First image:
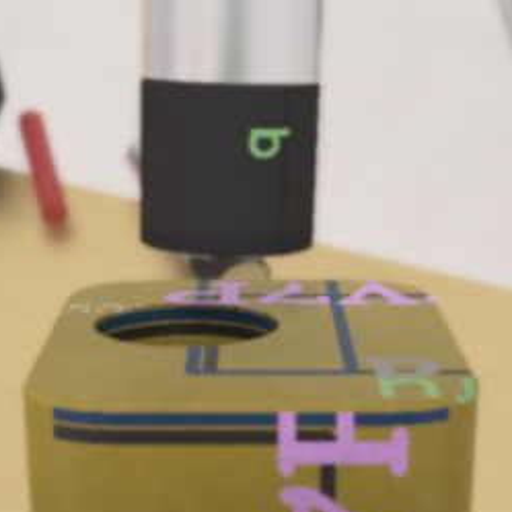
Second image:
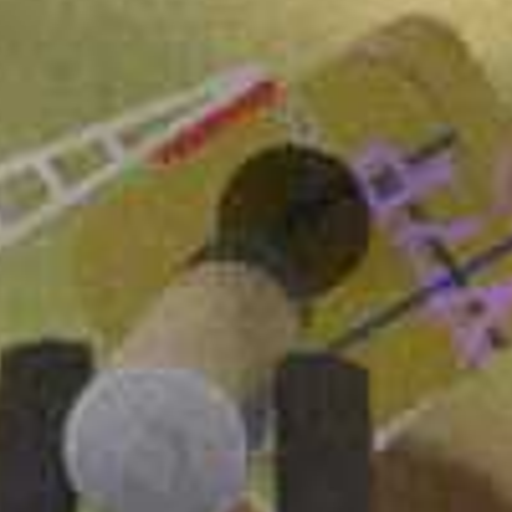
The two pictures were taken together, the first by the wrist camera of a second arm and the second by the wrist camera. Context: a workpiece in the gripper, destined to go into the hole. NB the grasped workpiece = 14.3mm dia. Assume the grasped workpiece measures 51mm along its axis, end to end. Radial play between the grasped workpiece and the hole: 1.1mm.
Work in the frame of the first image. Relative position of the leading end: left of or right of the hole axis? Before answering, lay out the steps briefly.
Leading end at x=226, y=246, hole at x=186, y=323
Gap along the axis ≈ 8.2 mm
Pushed straight in, it lands at x=227, y=343
Its miss has a component of 40.4 px right
Scale that way ≈ 11.56 px/mm
Offset = 40.4 / 11.56 = 3.5 mm
Final answer: right
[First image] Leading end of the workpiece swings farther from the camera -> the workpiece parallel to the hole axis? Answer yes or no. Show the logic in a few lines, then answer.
If it were straight, the workpiece would be seen about 79° from end-on
It's seen about 81° from end-on
Its back end leans 81 - 79 = 2° farther from the camera, so its leading end points closer to the camera
Final answer: yes
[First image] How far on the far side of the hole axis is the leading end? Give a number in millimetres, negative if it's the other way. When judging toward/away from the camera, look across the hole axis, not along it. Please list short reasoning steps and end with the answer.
The first image: leading end at x=226, y=246, hole at x=186, y=323
The second image: leading end at x=244, y=301, hole at x=294, y=221
Let g be the gap along the axis, d the offset away from the first image's camera, and s the offset to the right in the first image
s ≈ 3.5 mm
In the first image it looks 6.3 mm out along the axis: 0.97 g + 0.23 d = 6.3
In the second image it looks 9.6 mm out along the axis: 0.24 g - 0.93 d + 0.27 s = 9.6
Solving: g = 8.2 mm, d = -7.2 mm
Final answer: -7.2
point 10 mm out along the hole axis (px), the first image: x=184, y=209
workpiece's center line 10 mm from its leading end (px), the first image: x=229, y=119
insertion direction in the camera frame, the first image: [0.00, 0.93, 0.38]
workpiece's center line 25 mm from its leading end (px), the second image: x=205, y=367
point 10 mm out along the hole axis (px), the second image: x=278, y=239
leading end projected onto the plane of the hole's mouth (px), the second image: x=257, y=284
